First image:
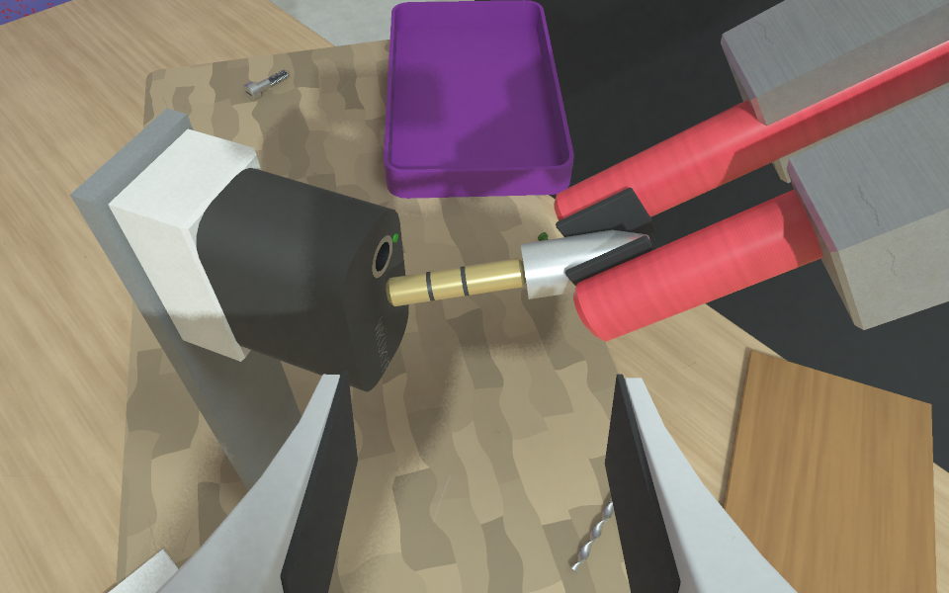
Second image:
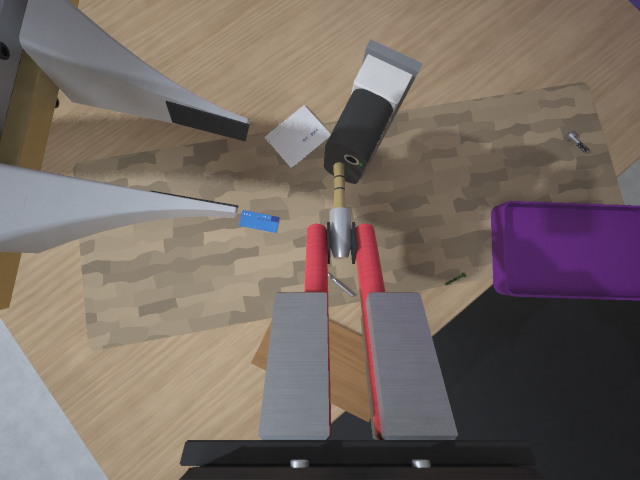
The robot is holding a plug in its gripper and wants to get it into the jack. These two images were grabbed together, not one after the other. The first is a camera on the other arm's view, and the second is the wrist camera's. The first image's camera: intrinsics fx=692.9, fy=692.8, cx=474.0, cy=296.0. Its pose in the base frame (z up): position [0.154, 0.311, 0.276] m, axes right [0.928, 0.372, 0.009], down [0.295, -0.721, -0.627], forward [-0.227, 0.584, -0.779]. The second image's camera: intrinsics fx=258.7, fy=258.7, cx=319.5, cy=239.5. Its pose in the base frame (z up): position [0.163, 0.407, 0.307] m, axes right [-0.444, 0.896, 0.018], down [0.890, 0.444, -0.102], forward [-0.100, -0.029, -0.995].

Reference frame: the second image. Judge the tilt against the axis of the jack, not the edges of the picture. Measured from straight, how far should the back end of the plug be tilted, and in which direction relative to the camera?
12.0°, away from the camera

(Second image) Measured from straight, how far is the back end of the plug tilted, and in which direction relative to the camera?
12.0°, toward the camera

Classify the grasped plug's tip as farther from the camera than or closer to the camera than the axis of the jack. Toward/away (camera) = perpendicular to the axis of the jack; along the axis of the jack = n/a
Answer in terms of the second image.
farther

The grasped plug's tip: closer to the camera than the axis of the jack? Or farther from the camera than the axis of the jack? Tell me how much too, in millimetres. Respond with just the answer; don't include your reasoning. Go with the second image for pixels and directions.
4.6 mm farther

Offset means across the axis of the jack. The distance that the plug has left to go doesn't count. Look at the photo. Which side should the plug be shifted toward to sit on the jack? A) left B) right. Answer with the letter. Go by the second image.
B

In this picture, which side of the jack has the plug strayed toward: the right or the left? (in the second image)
It has strayed toward the left.

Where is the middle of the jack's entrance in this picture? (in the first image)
(382, 256)

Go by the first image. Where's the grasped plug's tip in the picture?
(388, 292)

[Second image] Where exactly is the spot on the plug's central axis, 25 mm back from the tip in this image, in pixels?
(339, 203)

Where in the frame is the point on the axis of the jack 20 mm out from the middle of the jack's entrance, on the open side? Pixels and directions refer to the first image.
(466, 283)

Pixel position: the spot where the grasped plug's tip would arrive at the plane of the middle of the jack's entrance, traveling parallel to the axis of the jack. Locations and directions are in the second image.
(341, 158)

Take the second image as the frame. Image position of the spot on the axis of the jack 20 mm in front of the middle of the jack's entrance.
(336, 189)

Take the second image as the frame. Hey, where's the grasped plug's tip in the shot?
(338, 164)

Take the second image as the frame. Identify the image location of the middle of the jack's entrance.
(351, 159)

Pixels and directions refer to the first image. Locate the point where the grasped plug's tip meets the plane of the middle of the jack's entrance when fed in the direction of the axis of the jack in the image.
(372, 287)

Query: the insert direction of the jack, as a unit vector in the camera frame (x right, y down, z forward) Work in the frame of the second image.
[0.44, -0.89, 0.10]

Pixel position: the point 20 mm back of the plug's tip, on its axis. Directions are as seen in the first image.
(478, 278)
